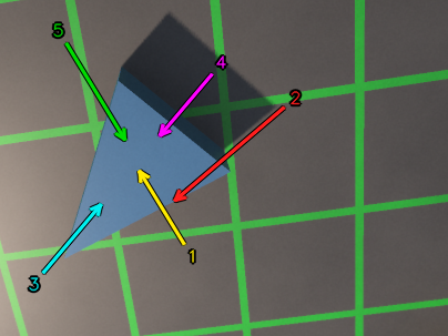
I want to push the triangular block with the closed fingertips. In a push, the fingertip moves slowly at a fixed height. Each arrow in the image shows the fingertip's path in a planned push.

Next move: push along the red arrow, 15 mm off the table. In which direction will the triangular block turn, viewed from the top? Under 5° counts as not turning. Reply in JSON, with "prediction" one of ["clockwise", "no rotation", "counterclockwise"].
{"prediction": "clockwise"}
